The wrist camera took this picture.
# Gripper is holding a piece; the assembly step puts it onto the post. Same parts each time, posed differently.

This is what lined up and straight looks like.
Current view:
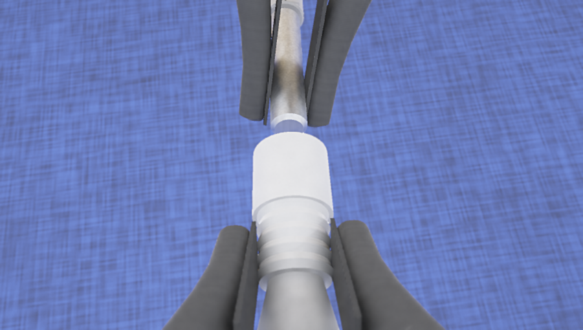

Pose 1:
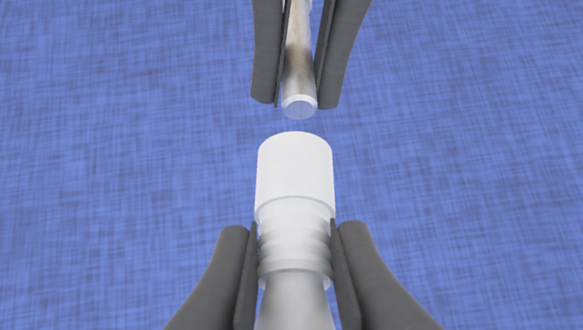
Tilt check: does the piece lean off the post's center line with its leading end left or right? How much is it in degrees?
Right, 2°
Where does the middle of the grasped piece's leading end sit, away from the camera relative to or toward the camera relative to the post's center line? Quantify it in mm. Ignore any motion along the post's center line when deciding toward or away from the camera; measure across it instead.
Away, 0.2 mm
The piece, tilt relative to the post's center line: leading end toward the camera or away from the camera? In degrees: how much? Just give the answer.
0°
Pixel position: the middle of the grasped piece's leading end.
[294, 154]
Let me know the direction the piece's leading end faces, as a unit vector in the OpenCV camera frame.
[0.01, -0.80, 0.59]

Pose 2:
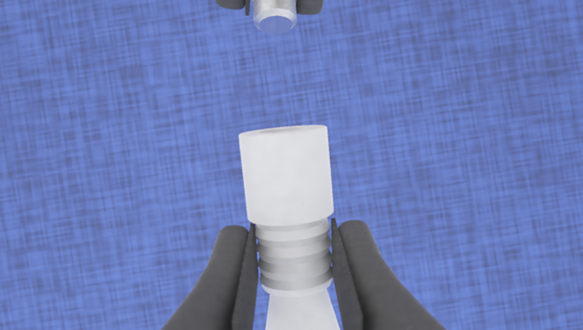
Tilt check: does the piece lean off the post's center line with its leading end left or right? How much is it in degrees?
Left, 2°
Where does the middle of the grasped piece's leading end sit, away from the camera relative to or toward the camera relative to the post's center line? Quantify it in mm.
Toward, 1.5 mm
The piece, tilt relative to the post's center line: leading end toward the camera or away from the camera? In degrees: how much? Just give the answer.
Toward, 24°
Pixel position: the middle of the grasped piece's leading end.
[282, 129]
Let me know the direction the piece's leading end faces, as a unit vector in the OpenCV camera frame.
[-0.09, -0.98, -0.15]

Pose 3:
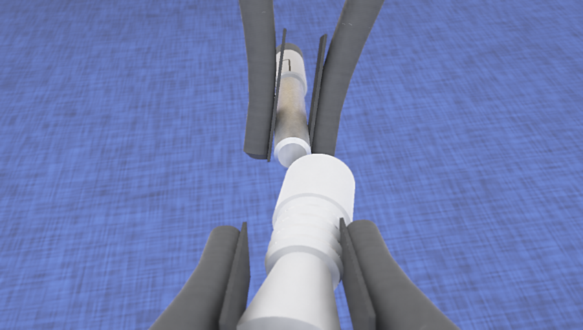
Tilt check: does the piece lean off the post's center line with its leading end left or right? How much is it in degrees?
Right, 10°
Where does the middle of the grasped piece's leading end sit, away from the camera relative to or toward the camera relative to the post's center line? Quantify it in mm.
Away, 8.5 mm
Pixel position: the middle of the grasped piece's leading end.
[319, 183]
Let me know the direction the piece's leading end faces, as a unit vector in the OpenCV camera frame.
[0.16, -0.51, 0.85]
